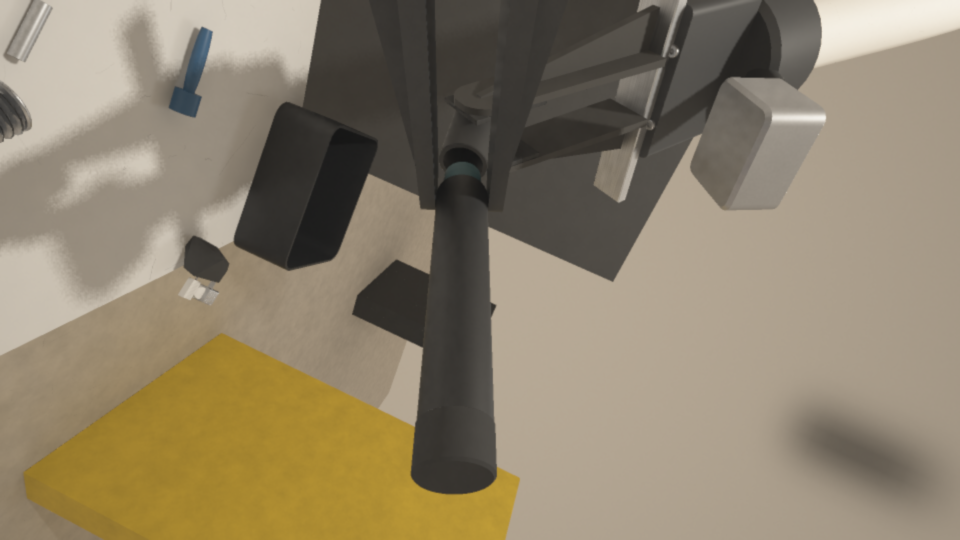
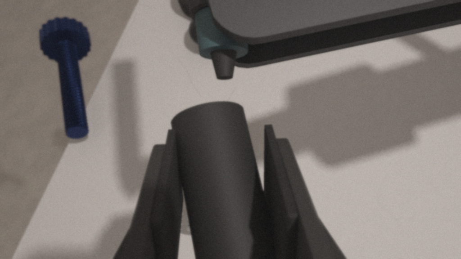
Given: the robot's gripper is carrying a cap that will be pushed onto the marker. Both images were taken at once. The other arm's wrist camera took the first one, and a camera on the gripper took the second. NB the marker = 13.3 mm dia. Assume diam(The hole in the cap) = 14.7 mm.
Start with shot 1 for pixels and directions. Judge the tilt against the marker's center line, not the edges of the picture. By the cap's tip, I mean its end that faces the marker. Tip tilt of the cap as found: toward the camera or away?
As found, the tip is tilted 9° away from the camera.
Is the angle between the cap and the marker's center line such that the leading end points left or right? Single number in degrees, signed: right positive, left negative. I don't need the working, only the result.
-11
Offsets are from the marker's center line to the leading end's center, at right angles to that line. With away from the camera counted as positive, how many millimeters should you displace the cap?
-4.7 mm
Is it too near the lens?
No
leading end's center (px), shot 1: [463, 163]
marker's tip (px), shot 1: [462, 166]
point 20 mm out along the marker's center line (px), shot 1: [463, 136]
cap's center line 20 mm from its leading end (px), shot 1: [473, 128]
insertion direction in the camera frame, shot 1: [0.01, 0.70, -0.71]
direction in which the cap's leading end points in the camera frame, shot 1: [-0.19, 0.79, -0.58]
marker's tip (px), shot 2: [224, 78]
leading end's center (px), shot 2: [207, 116]
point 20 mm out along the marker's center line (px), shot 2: [228, 159]
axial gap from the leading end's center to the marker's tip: 9.2 mm
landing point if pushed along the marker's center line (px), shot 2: [205, 78]
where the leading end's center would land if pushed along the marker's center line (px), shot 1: [462, 178]
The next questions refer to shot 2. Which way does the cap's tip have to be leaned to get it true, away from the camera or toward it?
Toward
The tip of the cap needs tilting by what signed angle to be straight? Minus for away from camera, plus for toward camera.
+11°
